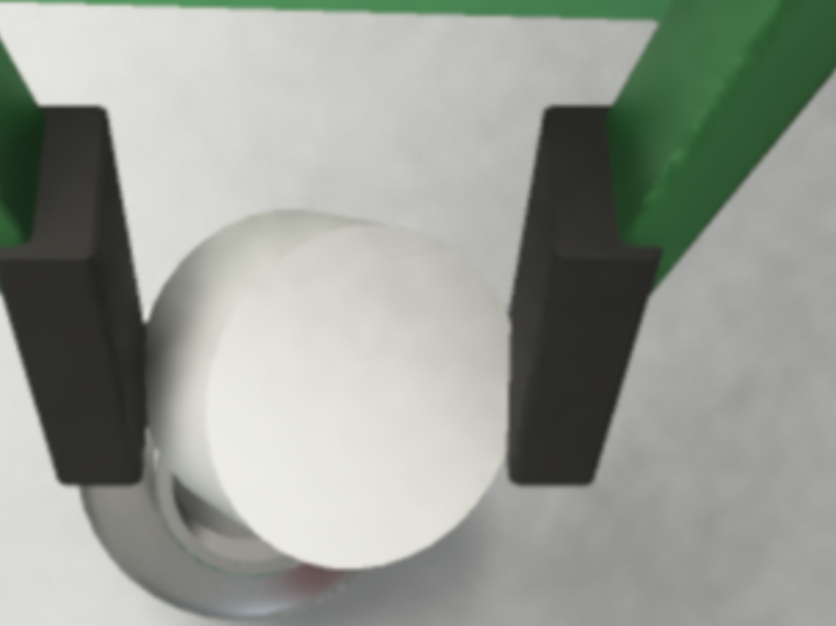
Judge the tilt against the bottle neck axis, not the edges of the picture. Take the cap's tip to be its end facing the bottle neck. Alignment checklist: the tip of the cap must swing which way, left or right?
right

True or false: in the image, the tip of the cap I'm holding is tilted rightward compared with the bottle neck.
False

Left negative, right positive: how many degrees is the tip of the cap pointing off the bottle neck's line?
-18.6°

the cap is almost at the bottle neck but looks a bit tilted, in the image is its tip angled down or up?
its tip is angled up.

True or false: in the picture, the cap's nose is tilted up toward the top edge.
True

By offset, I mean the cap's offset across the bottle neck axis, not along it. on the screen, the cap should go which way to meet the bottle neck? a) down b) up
a
